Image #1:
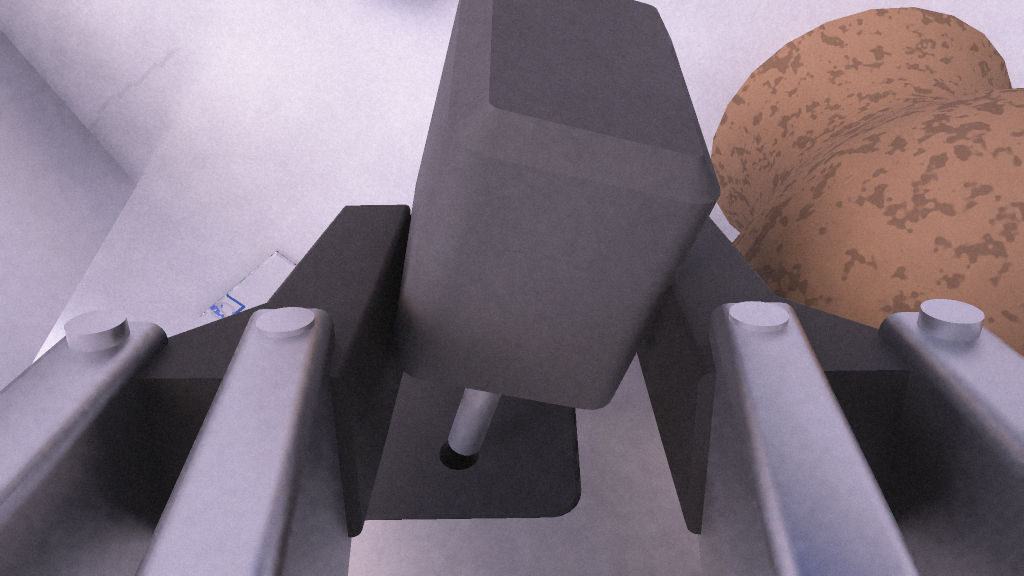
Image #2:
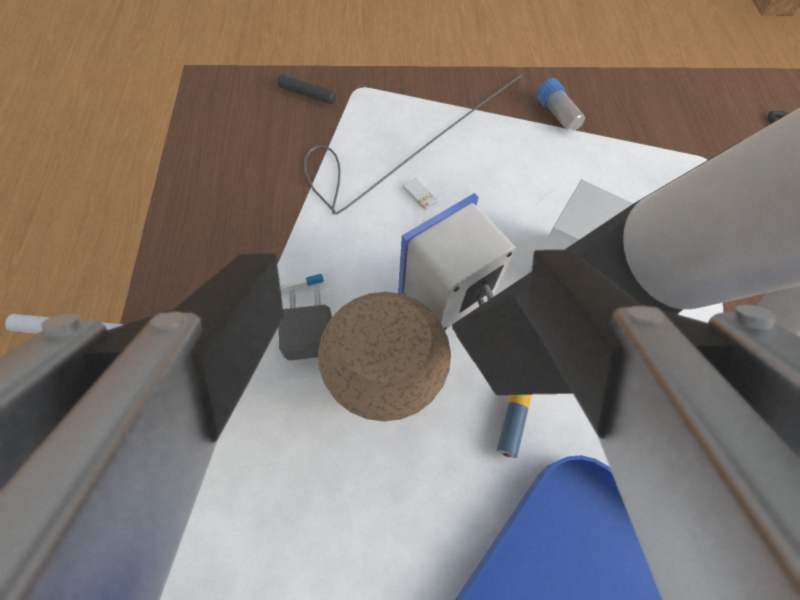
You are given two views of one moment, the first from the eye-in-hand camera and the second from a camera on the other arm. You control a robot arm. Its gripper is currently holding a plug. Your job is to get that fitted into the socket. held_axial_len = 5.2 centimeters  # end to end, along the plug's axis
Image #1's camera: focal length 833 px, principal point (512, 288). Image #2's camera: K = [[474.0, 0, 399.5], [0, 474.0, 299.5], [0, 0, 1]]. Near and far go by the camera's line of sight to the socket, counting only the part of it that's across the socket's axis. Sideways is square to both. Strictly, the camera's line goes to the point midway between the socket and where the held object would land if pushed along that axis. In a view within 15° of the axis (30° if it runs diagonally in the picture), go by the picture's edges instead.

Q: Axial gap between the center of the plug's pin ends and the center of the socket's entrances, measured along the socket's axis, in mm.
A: 2.5 mm
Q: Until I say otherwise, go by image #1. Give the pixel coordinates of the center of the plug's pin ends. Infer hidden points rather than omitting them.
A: (466, 388)
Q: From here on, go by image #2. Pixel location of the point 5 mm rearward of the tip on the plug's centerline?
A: (485, 299)
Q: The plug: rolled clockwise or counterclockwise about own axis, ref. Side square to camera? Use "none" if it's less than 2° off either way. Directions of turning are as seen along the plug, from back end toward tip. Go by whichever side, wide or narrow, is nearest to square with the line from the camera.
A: Clockwise
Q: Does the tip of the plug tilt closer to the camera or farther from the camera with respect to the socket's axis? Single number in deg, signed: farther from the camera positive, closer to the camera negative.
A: +7
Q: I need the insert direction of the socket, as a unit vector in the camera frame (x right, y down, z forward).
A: [-0.59, -0.73, 0.34]
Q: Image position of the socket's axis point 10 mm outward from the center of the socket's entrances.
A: (490, 300)
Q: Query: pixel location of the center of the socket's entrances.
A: (480, 289)
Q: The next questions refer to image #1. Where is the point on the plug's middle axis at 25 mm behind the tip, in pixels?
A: (514, 251)
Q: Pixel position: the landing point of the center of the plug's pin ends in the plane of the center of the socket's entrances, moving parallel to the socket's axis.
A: (467, 400)
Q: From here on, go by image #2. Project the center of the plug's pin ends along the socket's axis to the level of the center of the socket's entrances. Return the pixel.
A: (480, 290)
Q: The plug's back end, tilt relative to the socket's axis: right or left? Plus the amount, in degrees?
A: 15° left
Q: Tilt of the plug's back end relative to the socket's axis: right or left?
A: Left
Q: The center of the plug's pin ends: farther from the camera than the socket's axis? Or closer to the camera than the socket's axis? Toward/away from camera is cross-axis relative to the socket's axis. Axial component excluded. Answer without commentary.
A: Closer
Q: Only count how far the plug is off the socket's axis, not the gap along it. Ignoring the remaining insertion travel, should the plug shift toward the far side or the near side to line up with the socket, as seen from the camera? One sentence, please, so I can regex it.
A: It should shift toward the far side.
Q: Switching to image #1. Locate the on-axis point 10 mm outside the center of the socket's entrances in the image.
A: (457, 348)
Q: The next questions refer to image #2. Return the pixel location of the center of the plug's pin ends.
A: (482, 292)
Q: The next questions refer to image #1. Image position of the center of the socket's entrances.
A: (462, 398)
